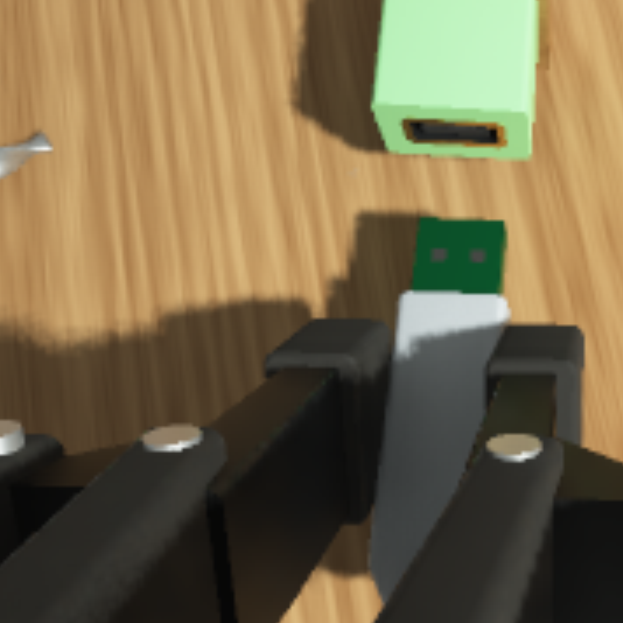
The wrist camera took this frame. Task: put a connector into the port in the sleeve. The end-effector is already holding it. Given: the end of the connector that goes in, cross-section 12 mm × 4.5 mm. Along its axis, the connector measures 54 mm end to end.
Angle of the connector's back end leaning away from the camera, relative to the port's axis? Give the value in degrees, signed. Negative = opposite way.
-3
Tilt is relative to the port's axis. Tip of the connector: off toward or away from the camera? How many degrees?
Away, 3°
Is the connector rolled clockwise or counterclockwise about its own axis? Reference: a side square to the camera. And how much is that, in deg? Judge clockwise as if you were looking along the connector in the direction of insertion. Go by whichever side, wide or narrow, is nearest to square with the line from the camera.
counterclockwise, 11°
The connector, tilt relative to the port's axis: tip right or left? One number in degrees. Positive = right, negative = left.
1
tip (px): (464, 225)
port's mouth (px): (454, 133)
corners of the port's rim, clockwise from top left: (409, 122), (496, 127), (499, 143), (414, 139)
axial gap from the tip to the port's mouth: 0.013 m
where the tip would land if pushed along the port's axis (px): (470, 140)
